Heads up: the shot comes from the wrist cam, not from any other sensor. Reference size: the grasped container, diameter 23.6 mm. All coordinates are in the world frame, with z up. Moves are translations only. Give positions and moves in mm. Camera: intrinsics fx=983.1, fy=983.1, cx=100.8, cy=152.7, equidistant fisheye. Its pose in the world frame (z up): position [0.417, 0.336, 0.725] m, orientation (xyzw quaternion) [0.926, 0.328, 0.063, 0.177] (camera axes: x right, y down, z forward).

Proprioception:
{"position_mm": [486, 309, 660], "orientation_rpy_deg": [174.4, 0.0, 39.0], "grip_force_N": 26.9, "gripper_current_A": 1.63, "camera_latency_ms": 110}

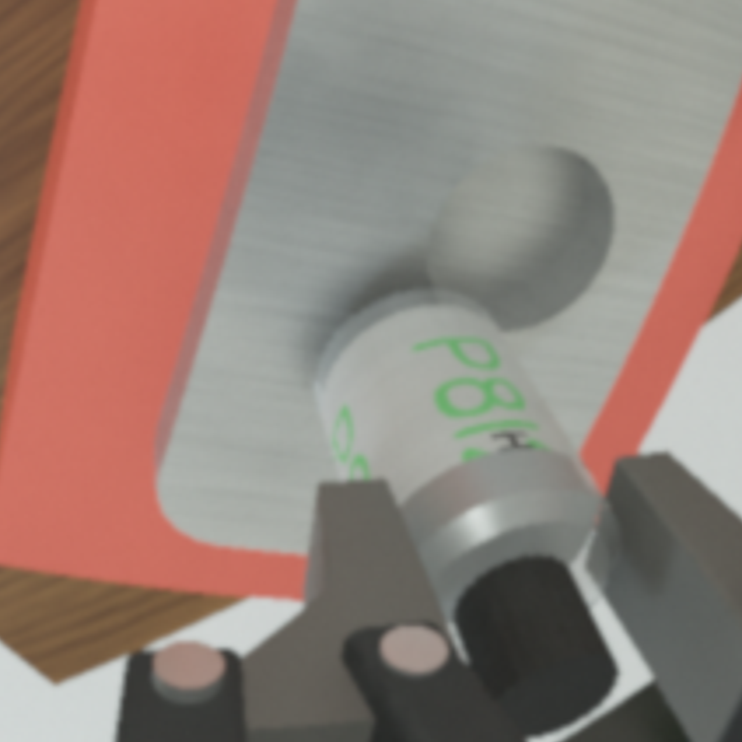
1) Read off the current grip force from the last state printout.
26.9 N

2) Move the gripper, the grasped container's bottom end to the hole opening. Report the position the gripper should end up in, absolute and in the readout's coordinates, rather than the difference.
[487, 329, 658]
